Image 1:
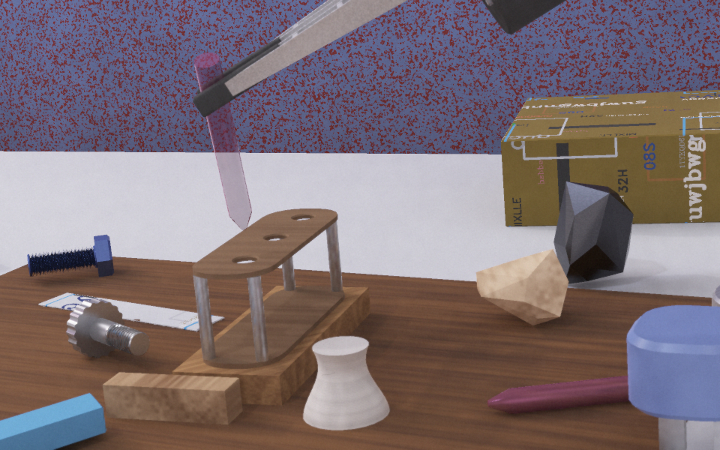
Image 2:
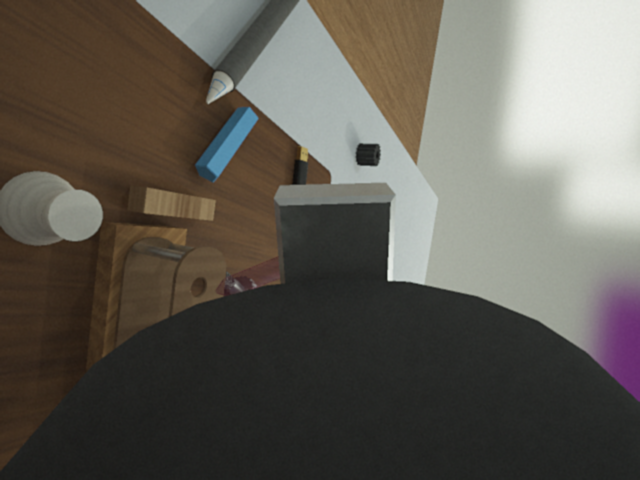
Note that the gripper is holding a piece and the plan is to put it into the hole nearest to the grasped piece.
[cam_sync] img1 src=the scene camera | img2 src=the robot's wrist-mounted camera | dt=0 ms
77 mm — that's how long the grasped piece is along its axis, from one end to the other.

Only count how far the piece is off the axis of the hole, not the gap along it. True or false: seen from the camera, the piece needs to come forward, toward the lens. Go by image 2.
False

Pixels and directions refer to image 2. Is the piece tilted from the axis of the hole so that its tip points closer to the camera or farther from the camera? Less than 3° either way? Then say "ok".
farther

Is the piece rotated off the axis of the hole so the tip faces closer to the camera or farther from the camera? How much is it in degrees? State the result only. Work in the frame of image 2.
15° farther

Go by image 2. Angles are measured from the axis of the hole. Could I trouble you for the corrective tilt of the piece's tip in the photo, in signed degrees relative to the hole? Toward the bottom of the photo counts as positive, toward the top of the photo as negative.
-24°
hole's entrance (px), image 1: (245, 259)
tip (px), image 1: (243, 228)
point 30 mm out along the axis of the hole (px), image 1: (237, 182)
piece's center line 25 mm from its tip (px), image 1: (232, 177)
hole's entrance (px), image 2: (199, 287)
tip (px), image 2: (217, 291)
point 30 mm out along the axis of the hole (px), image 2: (249, 300)
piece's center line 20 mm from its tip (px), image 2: (247, 279)
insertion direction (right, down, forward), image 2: [-0.89, -0.14, 0.44]
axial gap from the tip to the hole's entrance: 12.3 mm
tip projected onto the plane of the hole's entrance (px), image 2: (197, 286)
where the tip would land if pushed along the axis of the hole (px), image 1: (247, 259)

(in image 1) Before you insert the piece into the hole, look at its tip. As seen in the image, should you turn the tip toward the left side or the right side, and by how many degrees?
The left side, 5 degrees

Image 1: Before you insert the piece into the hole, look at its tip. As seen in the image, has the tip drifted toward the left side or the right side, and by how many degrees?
The right side, 5 degrees
